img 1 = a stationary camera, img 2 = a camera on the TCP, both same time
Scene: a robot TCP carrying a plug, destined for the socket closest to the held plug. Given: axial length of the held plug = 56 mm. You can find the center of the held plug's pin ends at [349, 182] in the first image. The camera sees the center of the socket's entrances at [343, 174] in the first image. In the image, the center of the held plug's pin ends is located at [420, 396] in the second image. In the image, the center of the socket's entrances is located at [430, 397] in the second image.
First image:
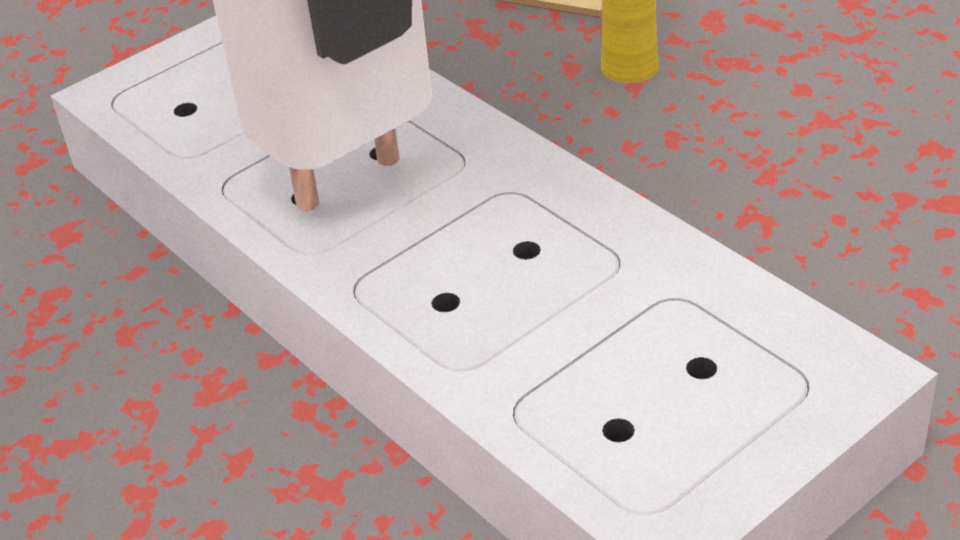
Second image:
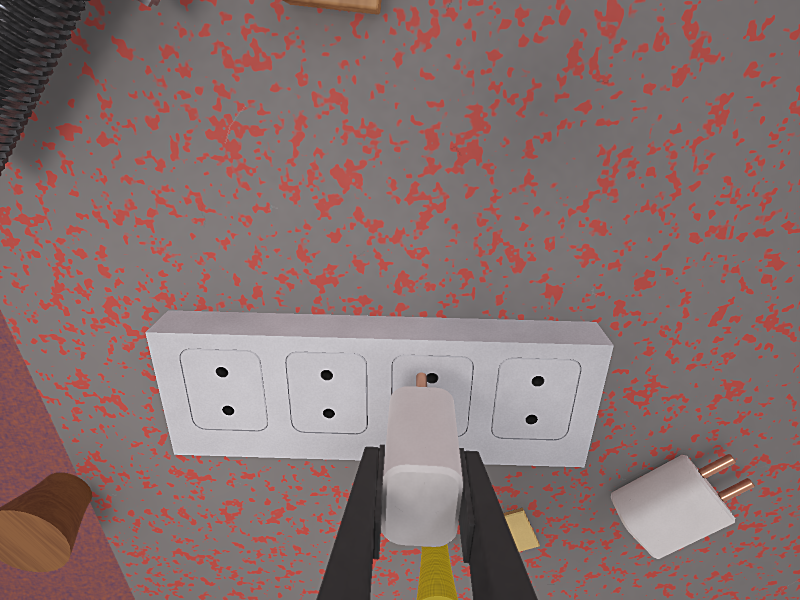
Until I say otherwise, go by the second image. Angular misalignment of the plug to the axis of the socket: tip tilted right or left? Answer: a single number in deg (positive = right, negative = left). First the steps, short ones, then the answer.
Tip at [420, 396]
50 mm back along its center line: [420, 494]
If it were straight, that would be at [422, 494]
The difference has a component of 1.6 px left
At about 3.25 px/mm, that's 1.6 / 3.25 = 0.5 mm
Its back end leans asin(0.5 / 50) = 1° that way, so its tip points right
Final answer: +1

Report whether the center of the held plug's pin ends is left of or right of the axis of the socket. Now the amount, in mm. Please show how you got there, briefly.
Tip at [420, 396], socket at [430, 397]
Gap along the axis ≈ 1.6 mm
Pushed straight in, it lands at [420, 393]
Its miss has a component of 10.8 px left
Scale that way ≈ 2.47 px/mm
Offset = 10.8 / 2.47 = 4.4 mm
Final answer: left, 4.4 mm

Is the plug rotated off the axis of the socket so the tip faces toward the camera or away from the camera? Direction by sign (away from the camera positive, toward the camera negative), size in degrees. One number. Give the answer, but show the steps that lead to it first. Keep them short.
Tip at [420, 396]
50 mm back along its center line: [420, 494]
If it were straight, that would be at [422, 494]
The difference has a component of 0.1 px toward the camera
At about 2.38 px/mm, that's 0.1 / 2.38 = 0.0 mm
Its back end leans asin(0.0 / 50) = 0° that way
Final answer: 0

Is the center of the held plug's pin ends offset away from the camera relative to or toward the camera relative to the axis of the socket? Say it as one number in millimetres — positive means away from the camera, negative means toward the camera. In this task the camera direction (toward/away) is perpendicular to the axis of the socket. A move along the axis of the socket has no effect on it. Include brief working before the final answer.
The second image: tip at [420, 396], socket at [430, 397]
The first image: tip at [349, 182], socket at [343, 174]
Let g be the gap along the axis, d the offset away from the second image's camera, and s the offset to the right in the second image
s ≈ -4.4 mm
In the second image it looks -0.8 mm out along the axis: 0.6 g + 0.8 d + 0.01 s = -0.8
In the first image it looks 0.8 mm across the axis (right is positive): 0.82 d - 0.58 s = 0.8
Solving: g = 1.6 mm, d = -2.1 mm
Final answer: -2.1

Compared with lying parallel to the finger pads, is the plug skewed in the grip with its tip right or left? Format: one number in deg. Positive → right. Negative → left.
+1
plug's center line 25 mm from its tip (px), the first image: [330, 73]
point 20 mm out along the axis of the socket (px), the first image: [328, 89]
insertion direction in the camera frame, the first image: [0.08, 0.75, 0.66]
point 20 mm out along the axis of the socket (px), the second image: [432, 430]
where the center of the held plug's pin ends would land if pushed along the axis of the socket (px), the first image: [350, 189]

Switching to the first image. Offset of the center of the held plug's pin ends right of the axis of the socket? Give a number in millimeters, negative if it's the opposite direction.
+0.8

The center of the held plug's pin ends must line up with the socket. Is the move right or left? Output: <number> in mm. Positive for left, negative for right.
+0.8
